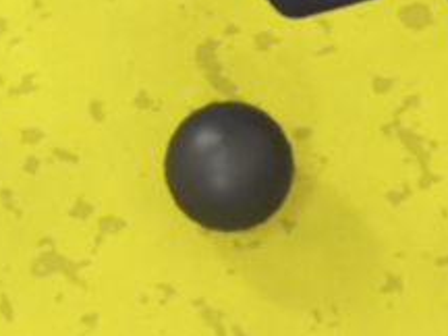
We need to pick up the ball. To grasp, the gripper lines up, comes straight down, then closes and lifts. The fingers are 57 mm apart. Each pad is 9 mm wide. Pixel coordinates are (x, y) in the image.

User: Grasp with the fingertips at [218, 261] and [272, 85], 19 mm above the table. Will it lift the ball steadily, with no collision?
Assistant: Yes
